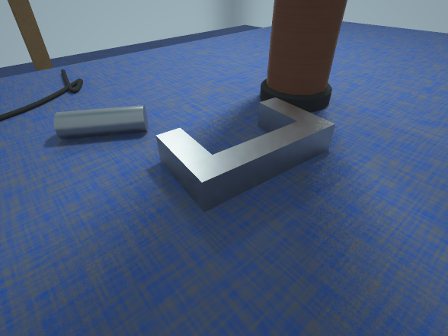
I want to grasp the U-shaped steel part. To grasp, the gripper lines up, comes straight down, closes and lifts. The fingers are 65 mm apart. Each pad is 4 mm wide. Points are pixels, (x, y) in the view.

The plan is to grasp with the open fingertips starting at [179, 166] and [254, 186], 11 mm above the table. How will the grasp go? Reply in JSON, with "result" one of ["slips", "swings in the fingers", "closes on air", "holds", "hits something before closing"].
{"result": "hits something before closing"}
